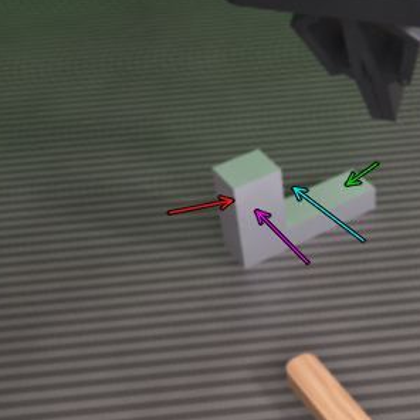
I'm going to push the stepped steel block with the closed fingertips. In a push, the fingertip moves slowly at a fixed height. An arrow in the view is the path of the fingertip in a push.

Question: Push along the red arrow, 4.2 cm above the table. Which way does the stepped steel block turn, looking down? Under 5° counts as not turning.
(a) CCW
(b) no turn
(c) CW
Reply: b
